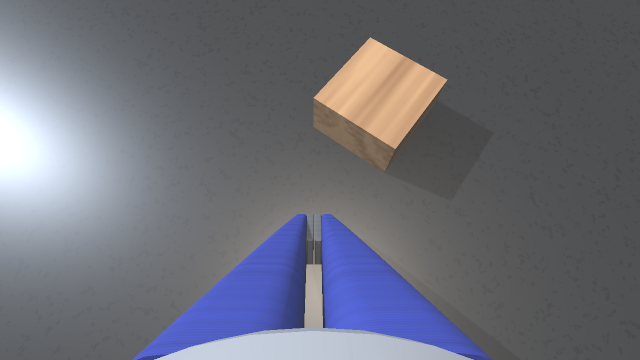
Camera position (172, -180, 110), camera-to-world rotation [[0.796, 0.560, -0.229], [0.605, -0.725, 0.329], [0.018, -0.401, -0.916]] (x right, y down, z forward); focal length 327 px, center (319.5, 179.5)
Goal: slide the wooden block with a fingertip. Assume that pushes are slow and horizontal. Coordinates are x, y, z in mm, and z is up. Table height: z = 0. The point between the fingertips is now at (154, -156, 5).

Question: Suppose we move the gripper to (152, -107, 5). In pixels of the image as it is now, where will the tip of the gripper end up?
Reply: (389, 122)

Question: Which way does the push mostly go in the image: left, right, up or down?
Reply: up

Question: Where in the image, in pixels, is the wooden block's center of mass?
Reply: (377, 104)

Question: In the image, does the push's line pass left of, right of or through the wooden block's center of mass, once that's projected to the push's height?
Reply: Right of it

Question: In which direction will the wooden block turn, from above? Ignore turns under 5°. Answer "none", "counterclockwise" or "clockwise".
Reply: counterclockwise
